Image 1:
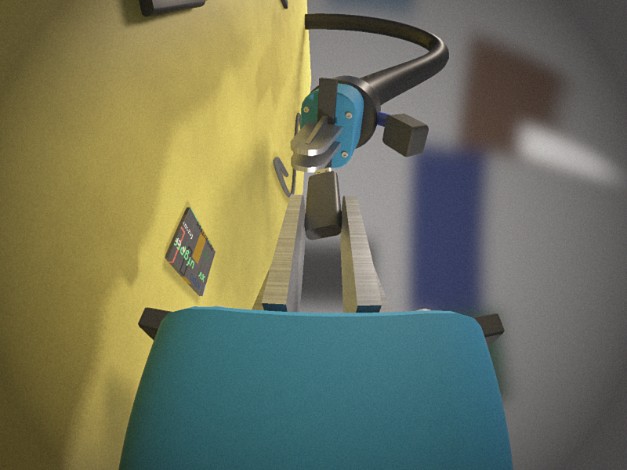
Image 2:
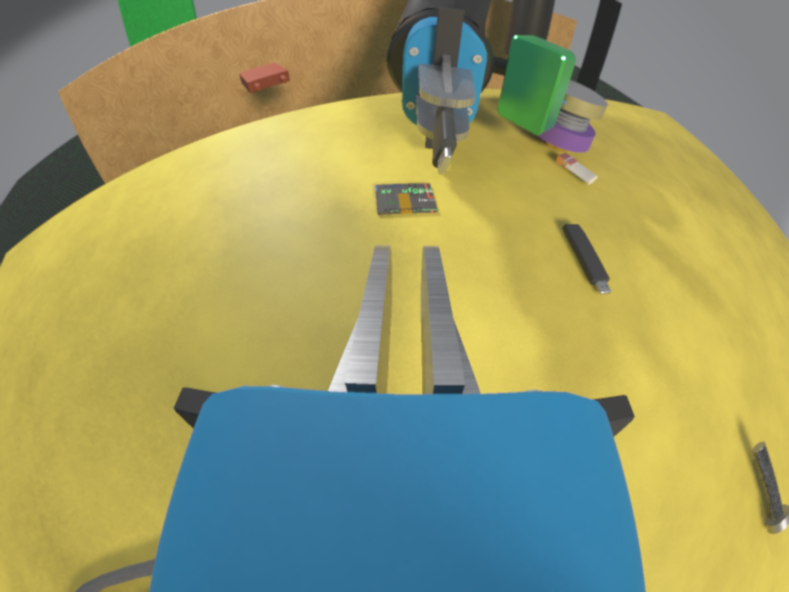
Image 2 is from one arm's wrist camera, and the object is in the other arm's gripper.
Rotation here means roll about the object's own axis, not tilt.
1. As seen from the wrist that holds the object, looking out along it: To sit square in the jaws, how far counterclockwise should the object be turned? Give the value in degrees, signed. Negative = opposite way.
-15

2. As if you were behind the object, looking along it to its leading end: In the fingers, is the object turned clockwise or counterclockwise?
counterclockwise

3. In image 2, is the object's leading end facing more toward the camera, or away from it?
toward
